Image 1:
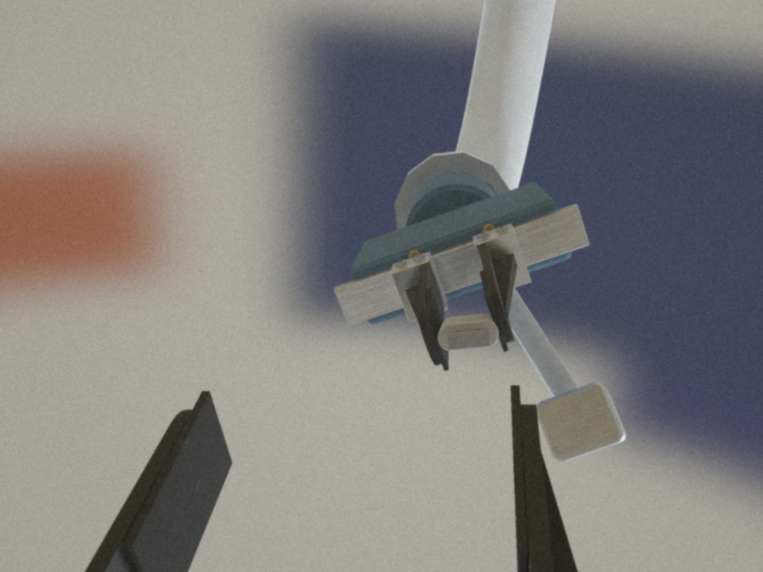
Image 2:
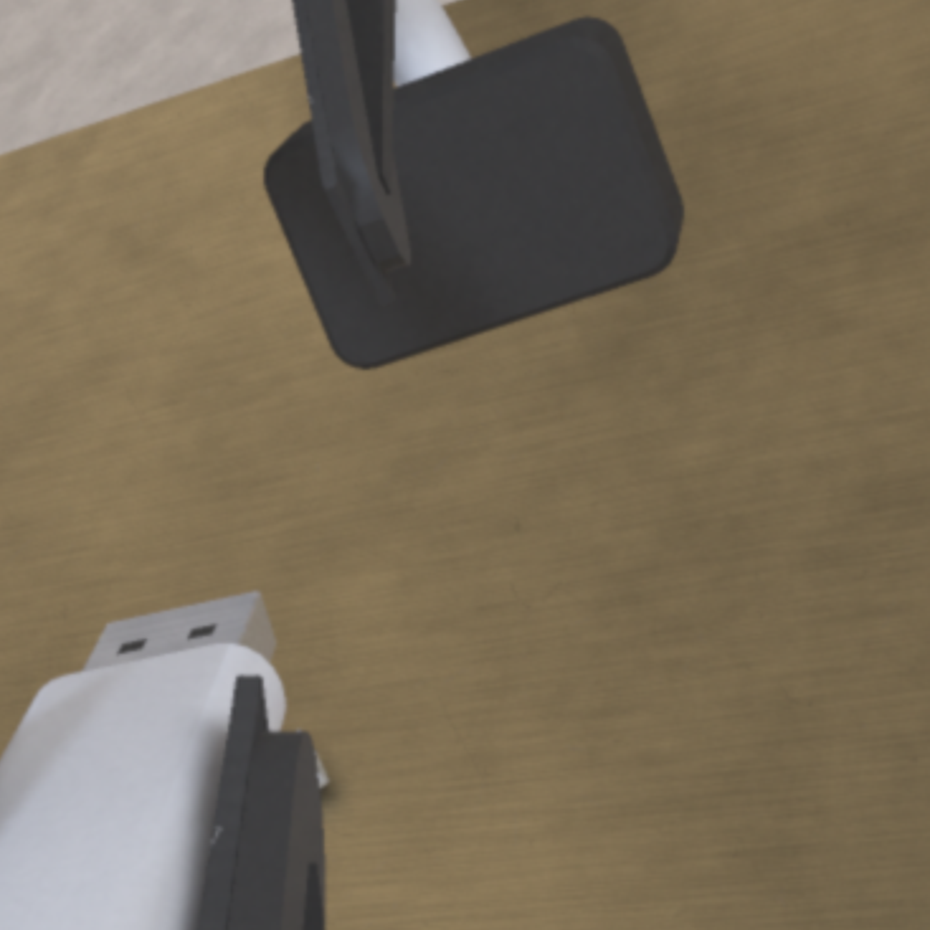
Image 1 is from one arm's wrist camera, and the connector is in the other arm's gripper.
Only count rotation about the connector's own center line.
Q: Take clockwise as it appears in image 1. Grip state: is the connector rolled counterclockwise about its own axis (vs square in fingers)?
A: No
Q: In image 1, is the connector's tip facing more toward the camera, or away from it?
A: Toward
